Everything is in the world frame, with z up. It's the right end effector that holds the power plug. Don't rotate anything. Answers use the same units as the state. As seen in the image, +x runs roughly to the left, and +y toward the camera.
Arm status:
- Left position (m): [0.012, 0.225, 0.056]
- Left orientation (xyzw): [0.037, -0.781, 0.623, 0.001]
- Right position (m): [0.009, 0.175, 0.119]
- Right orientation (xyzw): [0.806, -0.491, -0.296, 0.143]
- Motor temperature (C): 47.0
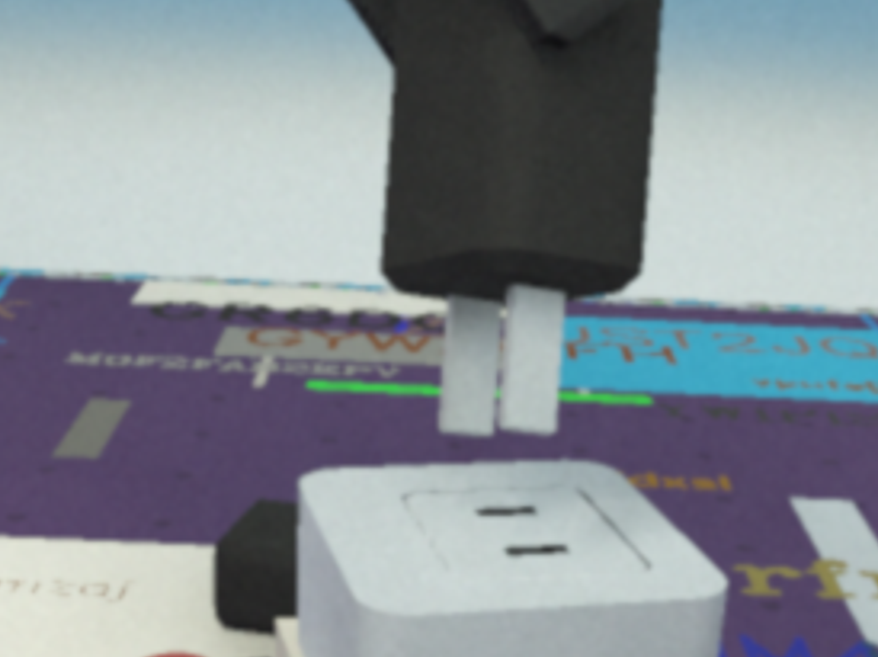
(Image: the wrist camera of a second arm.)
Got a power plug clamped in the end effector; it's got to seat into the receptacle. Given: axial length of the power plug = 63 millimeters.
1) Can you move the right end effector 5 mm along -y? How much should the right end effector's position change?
[0.000, -0.005, 0.000]
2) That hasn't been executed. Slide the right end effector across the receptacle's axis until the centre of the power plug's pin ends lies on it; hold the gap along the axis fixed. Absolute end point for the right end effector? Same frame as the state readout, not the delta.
[0.005, 0.167, 0.119]
